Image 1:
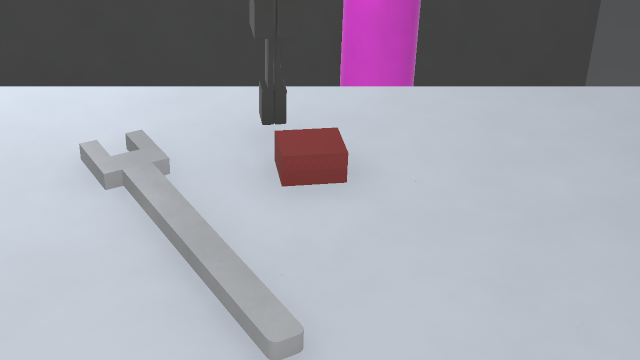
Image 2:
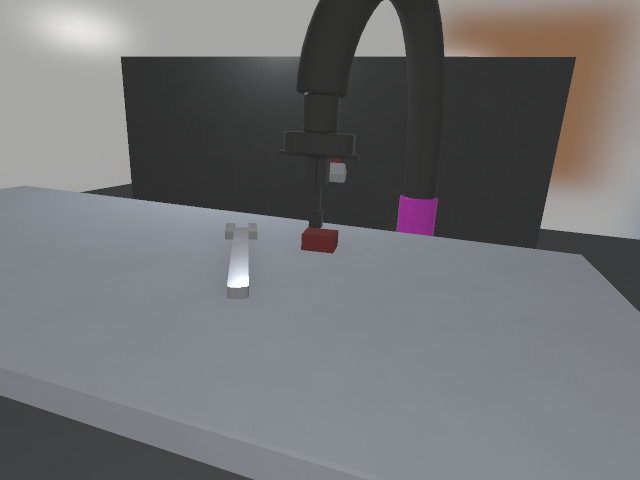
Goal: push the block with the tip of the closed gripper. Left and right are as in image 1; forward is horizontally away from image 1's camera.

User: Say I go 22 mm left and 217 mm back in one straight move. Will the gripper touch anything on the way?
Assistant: Yes.
